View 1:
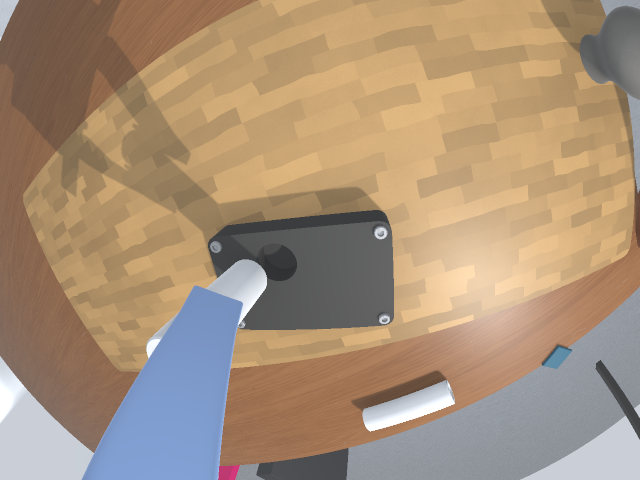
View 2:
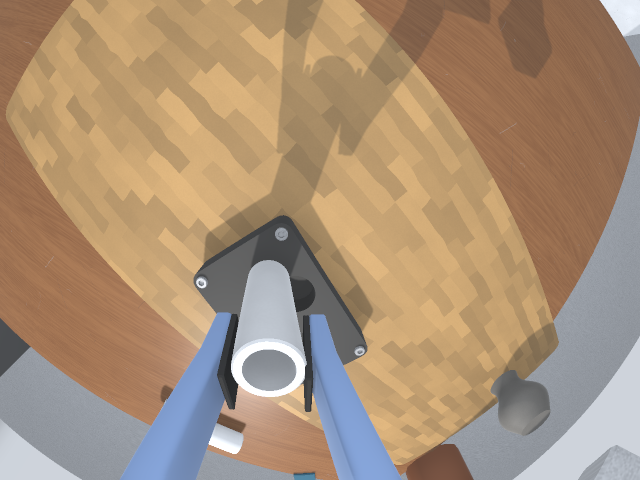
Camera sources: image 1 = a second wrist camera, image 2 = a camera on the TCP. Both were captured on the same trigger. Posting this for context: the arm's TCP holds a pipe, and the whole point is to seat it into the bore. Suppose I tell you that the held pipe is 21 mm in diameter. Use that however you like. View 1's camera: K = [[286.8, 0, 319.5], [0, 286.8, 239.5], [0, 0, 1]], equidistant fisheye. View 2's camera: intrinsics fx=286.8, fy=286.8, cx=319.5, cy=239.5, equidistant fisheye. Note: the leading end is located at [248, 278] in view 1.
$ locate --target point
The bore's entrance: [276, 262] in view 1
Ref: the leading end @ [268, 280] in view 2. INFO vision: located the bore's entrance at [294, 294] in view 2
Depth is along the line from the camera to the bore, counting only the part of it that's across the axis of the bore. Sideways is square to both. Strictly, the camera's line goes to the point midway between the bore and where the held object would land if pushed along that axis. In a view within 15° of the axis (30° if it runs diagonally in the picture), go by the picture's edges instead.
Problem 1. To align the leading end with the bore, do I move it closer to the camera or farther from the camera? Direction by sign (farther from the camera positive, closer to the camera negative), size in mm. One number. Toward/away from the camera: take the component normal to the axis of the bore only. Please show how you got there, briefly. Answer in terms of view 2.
View 2: leading end at [268, 280], bore at [294, 294]
View 1: leading end at [248, 278], bore at [276, 262]
Let g be the gap along the axis, d the offset away from view 2's camera, and s the offset to the right in view 2
s ≈ -14.1 mm
In view 2 it looks -7.1 mm out along the axis: 0.47 g + 0.88 d + 0.09 s = -7.1
In view 1 it looks -9.1 mm across the axis (right is positive): 1.0 d + 0.01 s = -9.1
Solving: g = 4.4 mm, d = -9.0 mm
Answer: 9.0
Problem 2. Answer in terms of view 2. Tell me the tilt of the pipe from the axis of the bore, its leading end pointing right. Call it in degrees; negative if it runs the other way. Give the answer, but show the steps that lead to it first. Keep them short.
Leading end at [268, 280]
50 mm back along its center line: [268, 330]
If it were straight, that would be at [257, 340]
The difference has a component of 10.7 px right
At about 2.91 px/mm, that's 10.7 / 2.91 = 3.7 mm
Its tail end leans asin(3.7 / 50) = 4° that way, so its leading end points left
Answer: -4
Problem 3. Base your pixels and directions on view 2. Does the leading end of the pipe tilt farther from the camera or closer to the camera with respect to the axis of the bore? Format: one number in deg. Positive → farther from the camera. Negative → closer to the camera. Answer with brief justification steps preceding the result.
If it were straight, the pipe would be seen about 25° from end-on
It's seen about 20° from end-on
Its tail end leans 25 - 20 = 5° closer to the camera, so its leading end points farther from the camera
Answer: 5
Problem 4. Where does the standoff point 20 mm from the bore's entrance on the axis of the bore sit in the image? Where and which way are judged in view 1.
[265, 282]
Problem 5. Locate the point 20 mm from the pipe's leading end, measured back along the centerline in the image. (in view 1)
[232, 294]
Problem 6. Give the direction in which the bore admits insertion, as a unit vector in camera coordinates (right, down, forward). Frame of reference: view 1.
[0.11, -0.38, 0.92]
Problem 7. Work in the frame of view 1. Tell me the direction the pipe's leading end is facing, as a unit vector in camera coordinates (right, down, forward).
[0.15, -0.28, 0.95]
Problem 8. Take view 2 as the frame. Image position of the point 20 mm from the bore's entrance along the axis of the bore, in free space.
[294, 314]
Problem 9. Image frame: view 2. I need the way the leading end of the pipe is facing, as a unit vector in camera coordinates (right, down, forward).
[-0.16, -0.21, 0.96]
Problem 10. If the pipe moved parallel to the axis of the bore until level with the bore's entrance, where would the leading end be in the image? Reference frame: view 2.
[269, 276]
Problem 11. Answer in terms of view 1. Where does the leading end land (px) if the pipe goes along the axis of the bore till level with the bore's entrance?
[251, 274]
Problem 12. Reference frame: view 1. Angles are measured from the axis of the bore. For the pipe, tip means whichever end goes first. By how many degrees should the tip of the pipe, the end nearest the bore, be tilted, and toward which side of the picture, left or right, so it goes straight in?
5° to the left
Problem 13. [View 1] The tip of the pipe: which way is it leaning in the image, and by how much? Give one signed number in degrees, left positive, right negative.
-5°
